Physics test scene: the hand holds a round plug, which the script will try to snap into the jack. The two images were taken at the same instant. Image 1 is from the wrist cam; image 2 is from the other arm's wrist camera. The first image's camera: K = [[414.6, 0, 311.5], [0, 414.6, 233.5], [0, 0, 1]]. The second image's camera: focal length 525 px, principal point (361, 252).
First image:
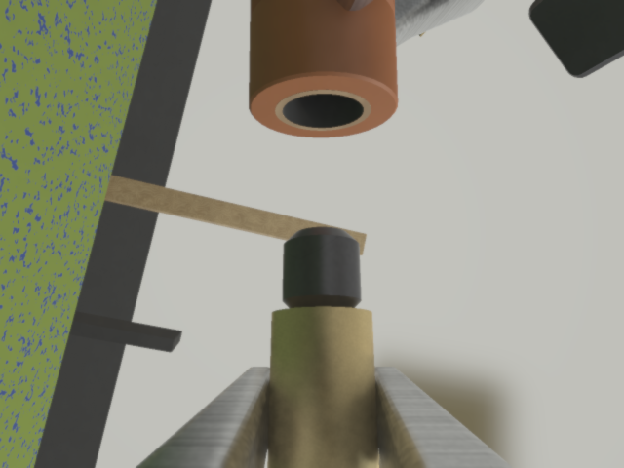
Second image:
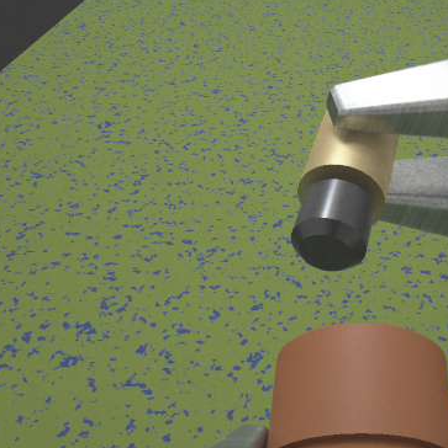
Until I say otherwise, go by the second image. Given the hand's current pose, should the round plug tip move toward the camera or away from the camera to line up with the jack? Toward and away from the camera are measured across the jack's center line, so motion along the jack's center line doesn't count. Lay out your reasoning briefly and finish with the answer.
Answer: The second image: leading end at (326, 253), jack at (361, 364)
The first image: leading end at (321, 235), jack at (322, 112)
Let g be the gap along the axis, d the offset away from the second image's camera, and s the offset to the right in the second image
s ≈ -6.2 mm
In the second image it looks 18.9 mm out along the axis: 0.89 g - 0.45 d - 0.02 s = 18.9
In the first image it looks -0.5 mm across the axis (right is positive): -0.97 d + 0.23 s = -0.5
Solving: g = 20.6 mm, d = -1.0 mm
So: away
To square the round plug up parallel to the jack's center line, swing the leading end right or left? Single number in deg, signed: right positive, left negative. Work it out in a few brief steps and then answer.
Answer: Leading end at (326, 253)
30 mm back along its center line: (355, 148)
If it were straight, that would be at (332, 142)
The difference has a component of 23.6 px right
At about 4.76 px/mm, that's 23.6 / 4.76 = 5.0 mm
Its tail end leans asin(5.0 / 30) = 10° that way, so its leading end points left
So: 10
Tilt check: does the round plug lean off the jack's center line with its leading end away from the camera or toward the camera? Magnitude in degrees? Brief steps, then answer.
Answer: Leading end at (326, 253)
30 mm back along its center line: (355, 148)
If it were straight, that would be at (332, 142)
The difference has a component of 4.3 px away from the camera
At about 3.72 px/mm, that's 4.3 / 3.72 = 1.2 mm
Its tail end leans asin(1.2 / 30) = 2° that way, so its leading end points toward the camera
So: toward, 2 degrees
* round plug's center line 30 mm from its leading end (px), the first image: (322, 414)
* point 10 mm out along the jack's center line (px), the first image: (323, 168)
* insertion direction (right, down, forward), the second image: [0.00, 0.78, -0.63]
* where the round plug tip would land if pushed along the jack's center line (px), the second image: (320, 360)
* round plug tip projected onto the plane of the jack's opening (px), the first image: (320, 126)
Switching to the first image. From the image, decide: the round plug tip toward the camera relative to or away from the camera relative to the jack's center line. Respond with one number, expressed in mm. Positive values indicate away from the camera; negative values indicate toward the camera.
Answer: 6.3
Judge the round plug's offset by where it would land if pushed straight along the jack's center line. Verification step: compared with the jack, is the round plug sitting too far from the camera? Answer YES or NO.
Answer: YES
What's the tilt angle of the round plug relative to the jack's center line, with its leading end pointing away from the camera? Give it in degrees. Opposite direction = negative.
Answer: 10
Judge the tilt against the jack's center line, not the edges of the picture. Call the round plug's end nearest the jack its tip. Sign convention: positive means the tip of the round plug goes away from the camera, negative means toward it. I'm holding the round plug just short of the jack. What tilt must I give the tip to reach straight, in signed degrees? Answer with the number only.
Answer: -10
